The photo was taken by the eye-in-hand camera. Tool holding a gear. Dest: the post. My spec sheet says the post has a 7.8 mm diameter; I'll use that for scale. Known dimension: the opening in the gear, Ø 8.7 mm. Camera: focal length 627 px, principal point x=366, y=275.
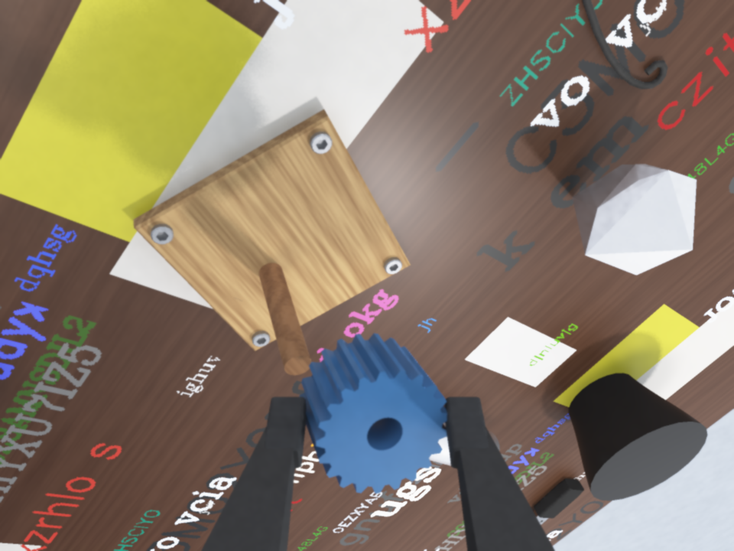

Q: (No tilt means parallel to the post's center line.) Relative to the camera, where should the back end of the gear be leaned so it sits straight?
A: Away from the camera

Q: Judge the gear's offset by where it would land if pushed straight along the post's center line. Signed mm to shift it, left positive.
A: 13.9 mm
